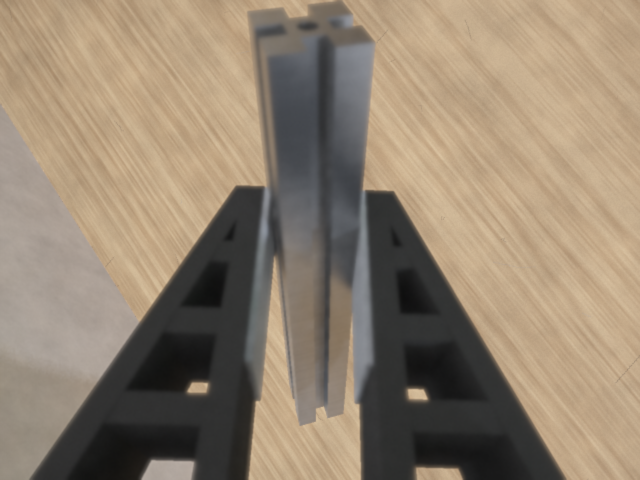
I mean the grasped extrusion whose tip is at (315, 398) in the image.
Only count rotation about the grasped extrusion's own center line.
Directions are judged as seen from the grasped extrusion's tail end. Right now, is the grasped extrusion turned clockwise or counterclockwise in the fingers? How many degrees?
counterclockwise, 17°
